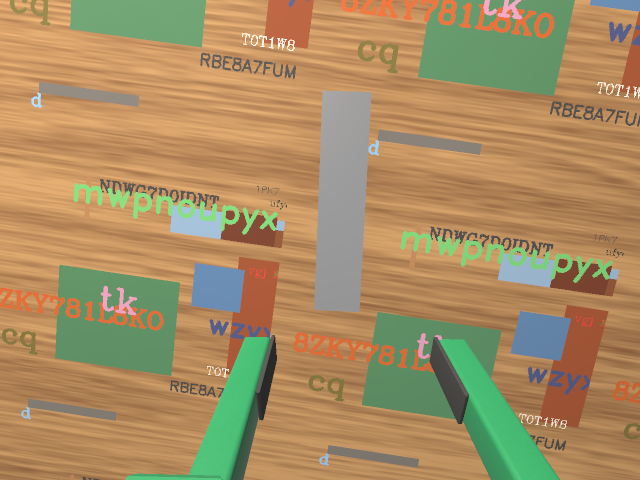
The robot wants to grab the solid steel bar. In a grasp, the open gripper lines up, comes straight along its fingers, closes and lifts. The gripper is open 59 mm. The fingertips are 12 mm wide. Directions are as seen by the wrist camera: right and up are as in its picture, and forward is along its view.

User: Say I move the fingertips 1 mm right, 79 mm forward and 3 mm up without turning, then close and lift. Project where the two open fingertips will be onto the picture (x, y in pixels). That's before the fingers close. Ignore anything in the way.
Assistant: (296, 295) and (384, 296)

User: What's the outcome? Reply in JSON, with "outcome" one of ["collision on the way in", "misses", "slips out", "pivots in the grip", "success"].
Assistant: {"outcome": "pivots in the grip"}

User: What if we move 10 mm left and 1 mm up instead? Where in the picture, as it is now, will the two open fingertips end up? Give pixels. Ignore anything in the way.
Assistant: (249, 344) and (404, 346)

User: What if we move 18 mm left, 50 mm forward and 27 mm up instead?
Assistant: (259, 264) and (362, 264)
